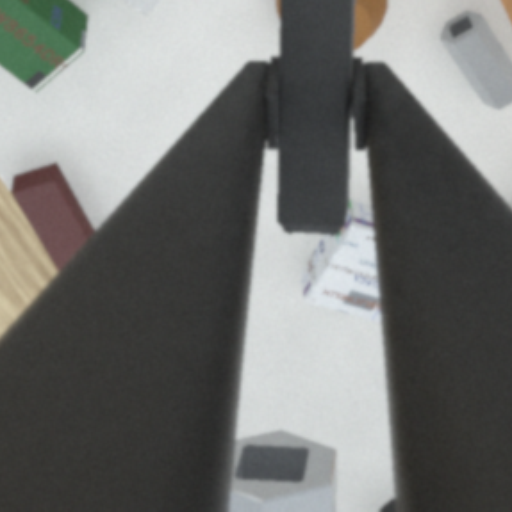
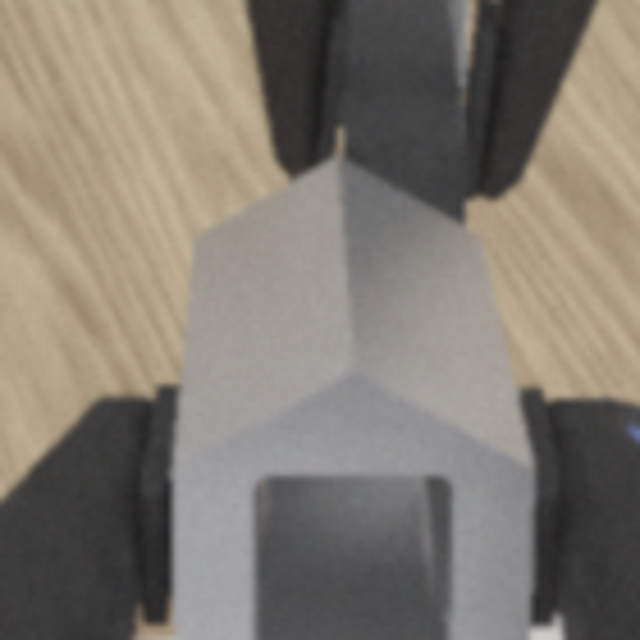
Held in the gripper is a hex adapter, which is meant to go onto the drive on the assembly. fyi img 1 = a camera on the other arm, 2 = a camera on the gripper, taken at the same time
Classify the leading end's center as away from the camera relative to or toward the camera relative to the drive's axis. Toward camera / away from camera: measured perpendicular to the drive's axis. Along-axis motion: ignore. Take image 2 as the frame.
toward
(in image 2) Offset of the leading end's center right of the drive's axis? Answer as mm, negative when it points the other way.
-5
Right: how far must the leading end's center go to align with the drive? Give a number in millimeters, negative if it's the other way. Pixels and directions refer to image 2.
+5
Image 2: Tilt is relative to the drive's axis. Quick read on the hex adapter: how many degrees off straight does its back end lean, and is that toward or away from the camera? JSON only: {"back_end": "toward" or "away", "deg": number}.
{"back_end": "toward", "deg": 2}
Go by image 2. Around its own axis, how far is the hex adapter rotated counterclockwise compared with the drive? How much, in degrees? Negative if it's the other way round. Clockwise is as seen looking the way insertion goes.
0
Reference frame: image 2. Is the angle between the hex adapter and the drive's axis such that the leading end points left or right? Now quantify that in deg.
left, 1°
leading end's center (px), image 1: (272, 462)
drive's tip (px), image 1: (313, 226)
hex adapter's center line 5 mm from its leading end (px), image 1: (272, 494)
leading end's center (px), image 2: (337, 313)
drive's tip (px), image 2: (403, 206)
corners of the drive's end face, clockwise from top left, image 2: (351, 156), (457, 156), (455, 256), (351, 255)
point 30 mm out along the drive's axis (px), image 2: (410, 345)
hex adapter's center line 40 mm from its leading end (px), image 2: (352, 551)
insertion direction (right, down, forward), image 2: [0.01, -0.37, 0.93]
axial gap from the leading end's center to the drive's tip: 35 mm
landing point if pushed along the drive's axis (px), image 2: (340, 154)
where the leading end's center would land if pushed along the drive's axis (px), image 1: (276, 235)
